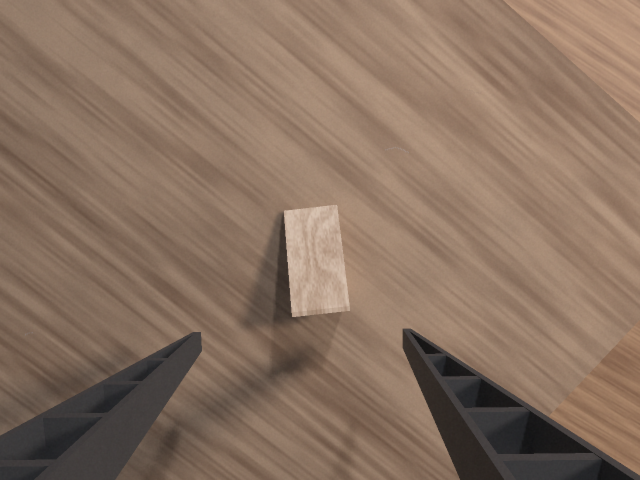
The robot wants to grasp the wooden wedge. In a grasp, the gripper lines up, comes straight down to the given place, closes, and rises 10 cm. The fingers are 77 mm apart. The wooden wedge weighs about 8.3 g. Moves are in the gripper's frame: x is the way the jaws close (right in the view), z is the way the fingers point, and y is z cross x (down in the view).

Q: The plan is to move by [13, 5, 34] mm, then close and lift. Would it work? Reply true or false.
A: false

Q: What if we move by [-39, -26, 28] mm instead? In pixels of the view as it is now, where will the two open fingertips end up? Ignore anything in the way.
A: [129, 264] and [302, 261]

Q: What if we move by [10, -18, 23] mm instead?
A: [237, 282] and [416, 279]

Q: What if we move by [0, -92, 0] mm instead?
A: [187, 94] and [403, 89]

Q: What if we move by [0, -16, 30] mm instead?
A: [219, 284] and [390, 281]

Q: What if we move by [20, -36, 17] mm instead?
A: [256, 241] and [443, 237]
